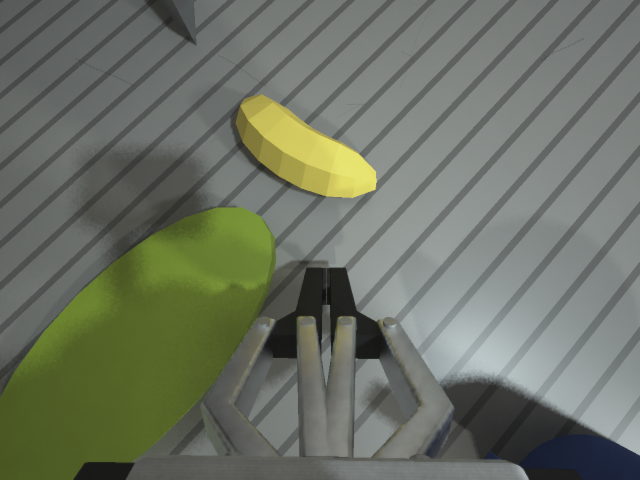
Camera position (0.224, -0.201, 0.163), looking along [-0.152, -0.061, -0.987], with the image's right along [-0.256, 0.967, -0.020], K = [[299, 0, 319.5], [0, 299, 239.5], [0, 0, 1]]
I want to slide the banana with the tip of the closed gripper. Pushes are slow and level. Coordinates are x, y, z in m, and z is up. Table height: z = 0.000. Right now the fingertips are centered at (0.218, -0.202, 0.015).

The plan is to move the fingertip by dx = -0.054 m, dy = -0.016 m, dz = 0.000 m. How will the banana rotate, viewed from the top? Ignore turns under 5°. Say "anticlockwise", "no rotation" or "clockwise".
anticlockwise

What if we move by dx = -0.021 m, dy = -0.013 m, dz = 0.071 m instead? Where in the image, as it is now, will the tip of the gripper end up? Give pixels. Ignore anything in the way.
(300, 178)

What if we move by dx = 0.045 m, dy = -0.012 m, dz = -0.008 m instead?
(279, 359)

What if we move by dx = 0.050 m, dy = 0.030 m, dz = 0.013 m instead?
(366, 409)
